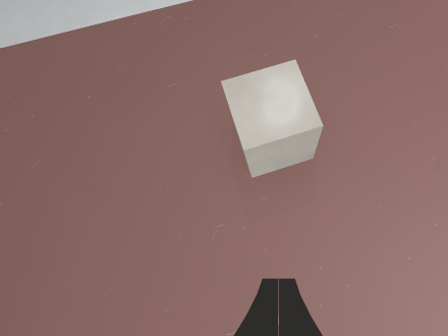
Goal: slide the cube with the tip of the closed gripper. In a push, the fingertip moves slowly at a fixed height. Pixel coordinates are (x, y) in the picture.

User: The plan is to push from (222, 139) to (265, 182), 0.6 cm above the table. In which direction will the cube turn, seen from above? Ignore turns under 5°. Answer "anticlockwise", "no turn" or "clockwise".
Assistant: anticlockwise
